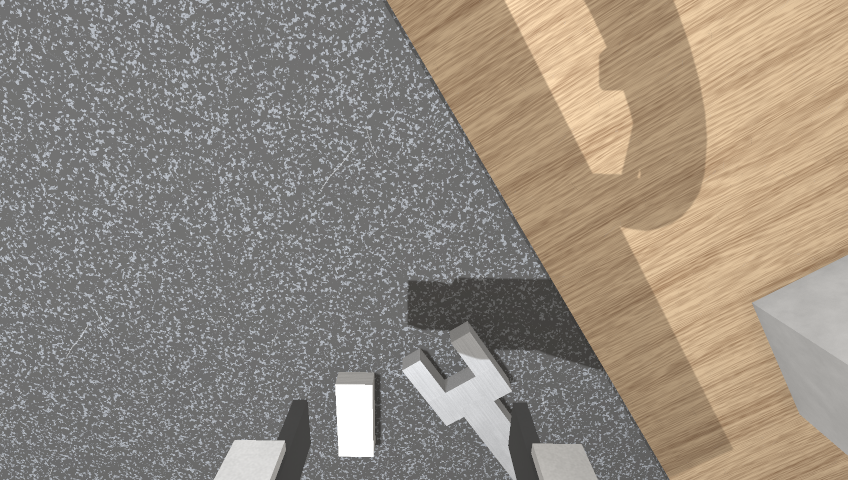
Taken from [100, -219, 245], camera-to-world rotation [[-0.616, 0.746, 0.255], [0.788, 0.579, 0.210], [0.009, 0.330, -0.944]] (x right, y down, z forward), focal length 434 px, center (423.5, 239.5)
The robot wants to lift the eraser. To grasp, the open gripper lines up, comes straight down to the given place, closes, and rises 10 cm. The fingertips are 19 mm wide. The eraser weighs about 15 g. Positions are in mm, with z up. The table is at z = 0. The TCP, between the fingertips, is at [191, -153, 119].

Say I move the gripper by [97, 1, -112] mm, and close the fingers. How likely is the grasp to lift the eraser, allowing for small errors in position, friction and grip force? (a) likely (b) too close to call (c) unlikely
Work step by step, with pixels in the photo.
Open fingertips: [270, 391] and [380, 393]
Their height above the table: 7 mm
Way in: clear.
The fingers overlap it by 6 mm from their tips.
Width at the pads: 27 mm
Once gripped, the pads press on it head-on.
Weight: about 15 g
Center of mass: [356, 414], 19 mm horizontally from the middle of where it's gripped
The pads can hold that.
Answer: a
